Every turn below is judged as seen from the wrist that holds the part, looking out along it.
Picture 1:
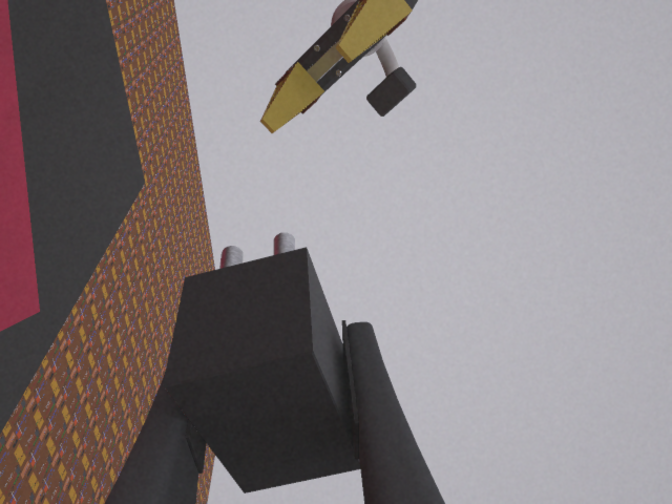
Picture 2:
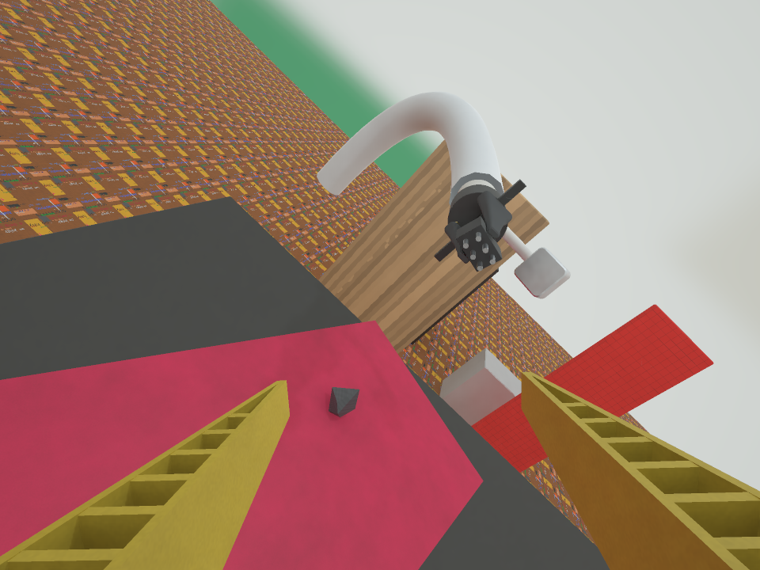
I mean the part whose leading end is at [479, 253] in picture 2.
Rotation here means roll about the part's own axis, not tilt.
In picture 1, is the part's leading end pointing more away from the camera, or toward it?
Away
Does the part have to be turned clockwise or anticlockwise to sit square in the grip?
Clockwise
